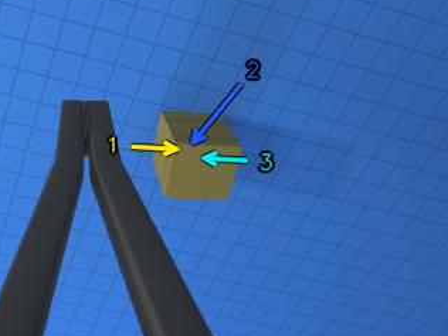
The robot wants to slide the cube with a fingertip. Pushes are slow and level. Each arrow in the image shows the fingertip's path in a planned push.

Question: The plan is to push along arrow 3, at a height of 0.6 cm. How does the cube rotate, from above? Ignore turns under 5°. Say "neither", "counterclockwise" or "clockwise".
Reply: clockwise
